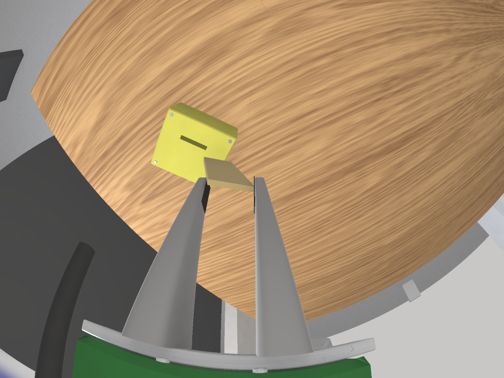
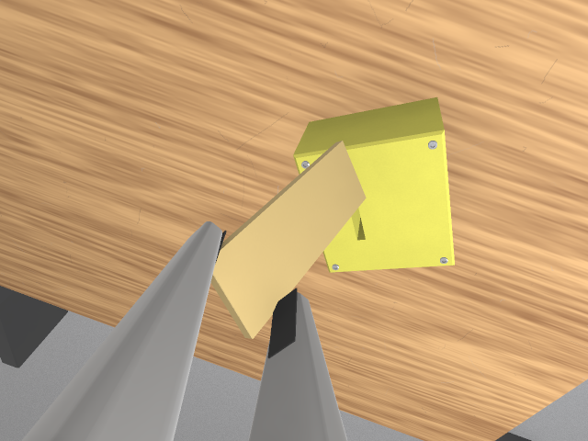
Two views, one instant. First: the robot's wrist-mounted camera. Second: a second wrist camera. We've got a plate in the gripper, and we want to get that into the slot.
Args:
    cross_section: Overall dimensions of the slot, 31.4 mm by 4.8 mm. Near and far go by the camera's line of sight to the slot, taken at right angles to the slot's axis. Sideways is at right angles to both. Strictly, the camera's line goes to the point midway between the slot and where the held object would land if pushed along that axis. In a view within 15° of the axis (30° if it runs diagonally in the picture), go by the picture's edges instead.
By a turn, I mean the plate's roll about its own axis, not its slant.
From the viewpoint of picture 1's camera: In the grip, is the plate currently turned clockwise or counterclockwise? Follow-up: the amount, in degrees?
clockwise, 14.3°
